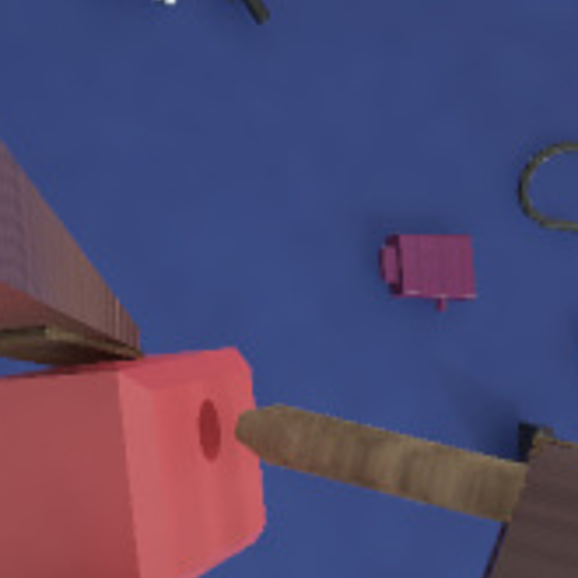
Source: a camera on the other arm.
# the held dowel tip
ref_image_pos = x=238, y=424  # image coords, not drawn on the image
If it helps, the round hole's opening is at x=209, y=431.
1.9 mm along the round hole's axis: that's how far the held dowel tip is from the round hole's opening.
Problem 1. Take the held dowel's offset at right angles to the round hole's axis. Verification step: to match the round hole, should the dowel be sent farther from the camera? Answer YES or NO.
NO

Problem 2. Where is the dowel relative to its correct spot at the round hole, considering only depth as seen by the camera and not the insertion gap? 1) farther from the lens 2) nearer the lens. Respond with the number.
1

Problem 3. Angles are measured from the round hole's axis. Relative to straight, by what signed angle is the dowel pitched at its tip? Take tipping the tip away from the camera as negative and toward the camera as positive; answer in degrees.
+9°

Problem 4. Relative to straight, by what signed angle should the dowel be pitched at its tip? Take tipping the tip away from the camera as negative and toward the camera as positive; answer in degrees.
-9°

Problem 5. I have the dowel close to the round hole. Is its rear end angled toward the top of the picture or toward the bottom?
Bottom

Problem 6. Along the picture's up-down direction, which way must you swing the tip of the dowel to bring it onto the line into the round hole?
Downward

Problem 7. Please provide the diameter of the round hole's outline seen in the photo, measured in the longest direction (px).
64 px

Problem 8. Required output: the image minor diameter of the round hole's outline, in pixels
21 px

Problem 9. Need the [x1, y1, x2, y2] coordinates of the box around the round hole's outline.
[198, 398, 220, 463]

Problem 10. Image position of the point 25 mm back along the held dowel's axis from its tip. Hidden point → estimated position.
x=465, y=481

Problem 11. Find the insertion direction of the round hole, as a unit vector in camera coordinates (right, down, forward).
[-0.95, 0.05, 0.30]

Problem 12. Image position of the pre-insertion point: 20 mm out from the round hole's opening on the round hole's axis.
x=395, y=418

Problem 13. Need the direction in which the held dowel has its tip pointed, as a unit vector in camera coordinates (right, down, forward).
[-0.96, -0.25, 0.12]
